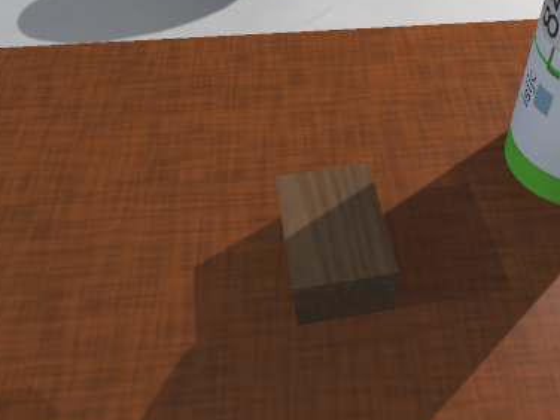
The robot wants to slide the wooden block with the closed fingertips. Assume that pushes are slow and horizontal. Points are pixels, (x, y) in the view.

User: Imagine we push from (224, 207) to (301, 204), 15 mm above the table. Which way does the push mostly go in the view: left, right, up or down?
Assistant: right

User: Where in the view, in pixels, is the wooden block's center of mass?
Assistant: (334, 241)

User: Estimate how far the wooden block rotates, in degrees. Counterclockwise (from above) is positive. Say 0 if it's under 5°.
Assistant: -33
